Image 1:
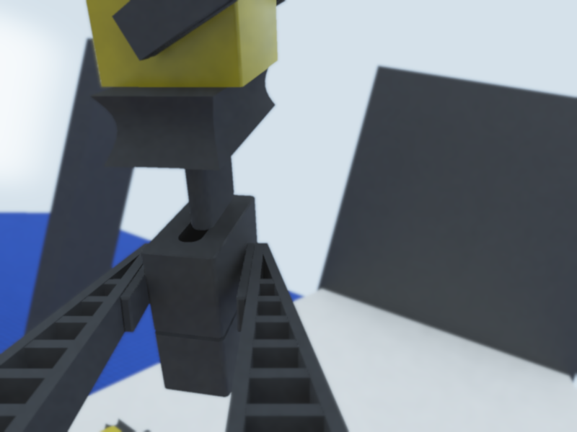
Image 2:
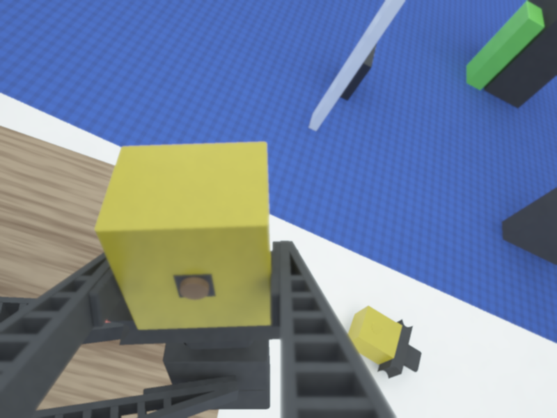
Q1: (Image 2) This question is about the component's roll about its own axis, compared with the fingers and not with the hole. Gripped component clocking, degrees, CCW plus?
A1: +2.2°
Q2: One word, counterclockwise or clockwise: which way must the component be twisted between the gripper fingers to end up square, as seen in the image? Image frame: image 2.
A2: clockwise
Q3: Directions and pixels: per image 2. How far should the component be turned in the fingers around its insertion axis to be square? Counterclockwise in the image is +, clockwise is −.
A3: -2.2°
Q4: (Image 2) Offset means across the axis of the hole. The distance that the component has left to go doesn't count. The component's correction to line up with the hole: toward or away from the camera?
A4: Away
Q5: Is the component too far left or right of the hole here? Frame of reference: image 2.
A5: right
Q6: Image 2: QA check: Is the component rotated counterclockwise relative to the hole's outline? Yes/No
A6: Yes
